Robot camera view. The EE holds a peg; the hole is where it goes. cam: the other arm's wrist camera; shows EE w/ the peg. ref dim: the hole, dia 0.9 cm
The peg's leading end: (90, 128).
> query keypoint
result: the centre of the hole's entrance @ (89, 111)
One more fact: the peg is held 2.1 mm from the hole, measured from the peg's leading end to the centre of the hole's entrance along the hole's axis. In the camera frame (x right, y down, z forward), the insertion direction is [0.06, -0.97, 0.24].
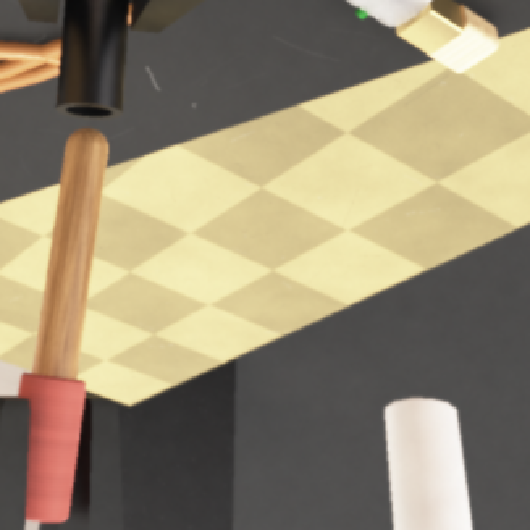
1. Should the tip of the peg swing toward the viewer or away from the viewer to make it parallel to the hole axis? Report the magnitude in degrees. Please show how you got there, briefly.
If it were straight, the peg would be seen about 78° from end-on
It's seen about 75° from end-on
Its rear end leans 78 - 75 = 3° toward the viewer, so its tip points away from the viewer
Final answer: Toward, 3°
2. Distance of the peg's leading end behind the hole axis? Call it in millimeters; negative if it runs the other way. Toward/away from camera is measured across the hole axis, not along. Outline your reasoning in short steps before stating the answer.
Tip at (90, 128), hole at (89, 111)
Gap along the axis ≈ 2.1 mm
Pushed straight in, it lands at (90, 118)
Its miss has a component of 7.0 px away from the viewer
Scale that way ≈ 1.14 px/mm
Offset = 7.0 / 1.14 = 6.1 mm
Final answer: 6.1
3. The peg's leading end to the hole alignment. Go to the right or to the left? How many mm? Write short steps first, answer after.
Tip at (90, 128), hole at (89, 111)
Gap along the axis ≈ 2.1 mm
Pushed straight in, it lands at (90, 118)
Its miss has a component of 2.0 px to the right
Scale that way ≈ 5.17 px/mm
Offset = 2.0 / 5.17 = 0.4 mm
Final answer: Left, 0.4 mm
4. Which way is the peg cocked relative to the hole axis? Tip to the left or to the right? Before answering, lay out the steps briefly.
Tip at (90, 128)
50 mm back along its center line: (51, 394)
If it were straight, that would be at (70, 395)
The difference has a component of 18.9 px to the left
At about 5.52 px/mm, that's 18.9 / 5.52 = 3.4 mm
Its rear end leans asin(3.4 / 50) = 4° that way, so its tip points to the right
Final answer: Right
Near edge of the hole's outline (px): (89, 106)
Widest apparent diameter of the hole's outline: 47 px
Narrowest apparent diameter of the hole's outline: 11 px
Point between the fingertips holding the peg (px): (52, 397)
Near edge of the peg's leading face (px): (90, 126)
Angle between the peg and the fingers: 5°
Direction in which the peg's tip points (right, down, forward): [0.12, -0.95, 0.30]
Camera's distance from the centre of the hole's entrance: 16.7 cm
